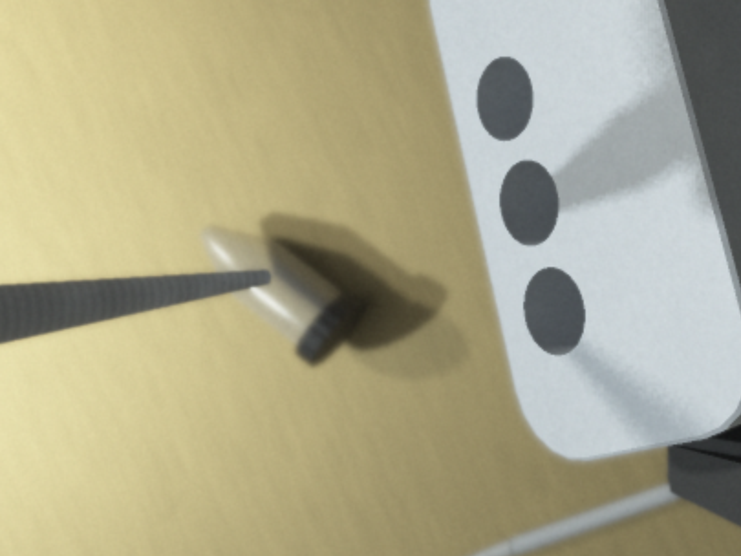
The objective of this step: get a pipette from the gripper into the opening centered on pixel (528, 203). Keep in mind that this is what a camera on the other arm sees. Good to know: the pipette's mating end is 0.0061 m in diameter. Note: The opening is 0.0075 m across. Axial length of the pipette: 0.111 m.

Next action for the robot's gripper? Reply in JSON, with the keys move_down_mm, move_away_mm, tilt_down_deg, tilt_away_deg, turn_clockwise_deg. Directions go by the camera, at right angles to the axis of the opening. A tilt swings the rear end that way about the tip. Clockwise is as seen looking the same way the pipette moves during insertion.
{"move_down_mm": -3.5, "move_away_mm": -9.0, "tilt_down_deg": 0, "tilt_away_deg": -1, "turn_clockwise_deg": 0}
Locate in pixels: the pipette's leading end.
(267, 276)
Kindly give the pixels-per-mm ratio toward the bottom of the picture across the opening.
11.5
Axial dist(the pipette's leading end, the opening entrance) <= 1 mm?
No
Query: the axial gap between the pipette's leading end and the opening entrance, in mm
19.0
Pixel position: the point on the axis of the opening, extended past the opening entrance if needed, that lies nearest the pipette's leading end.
(329, 222)
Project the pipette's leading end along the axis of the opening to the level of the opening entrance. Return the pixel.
(465, 249)
